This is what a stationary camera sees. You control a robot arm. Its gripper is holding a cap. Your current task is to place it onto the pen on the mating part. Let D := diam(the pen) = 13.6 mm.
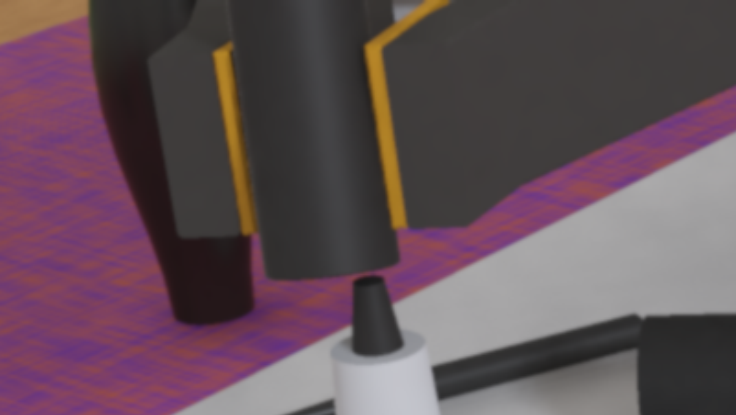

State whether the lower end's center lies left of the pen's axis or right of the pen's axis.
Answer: left
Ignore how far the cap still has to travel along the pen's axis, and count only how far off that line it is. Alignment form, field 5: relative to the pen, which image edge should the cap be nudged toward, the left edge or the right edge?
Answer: Right edge
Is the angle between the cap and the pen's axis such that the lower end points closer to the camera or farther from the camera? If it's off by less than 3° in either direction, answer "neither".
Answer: closer
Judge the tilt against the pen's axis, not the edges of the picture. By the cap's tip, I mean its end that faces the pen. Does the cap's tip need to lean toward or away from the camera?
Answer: It needs to lean away from the camera.
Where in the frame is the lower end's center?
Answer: (333, 270)
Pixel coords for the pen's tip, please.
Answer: (368, 280)
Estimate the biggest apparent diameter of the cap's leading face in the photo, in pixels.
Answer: 136 px
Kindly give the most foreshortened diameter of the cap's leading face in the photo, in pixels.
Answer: 14 px
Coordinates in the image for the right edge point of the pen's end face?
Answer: (384, 278)
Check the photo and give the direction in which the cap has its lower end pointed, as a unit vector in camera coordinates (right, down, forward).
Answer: [0.10, 0.97, 0.21]
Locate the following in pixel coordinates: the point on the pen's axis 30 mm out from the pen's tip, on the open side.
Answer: (335, 53)
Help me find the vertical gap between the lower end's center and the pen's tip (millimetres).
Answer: 2 mm
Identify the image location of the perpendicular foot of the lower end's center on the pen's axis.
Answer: (366, 265)
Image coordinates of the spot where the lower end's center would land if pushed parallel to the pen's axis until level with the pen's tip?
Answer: (335, 286)
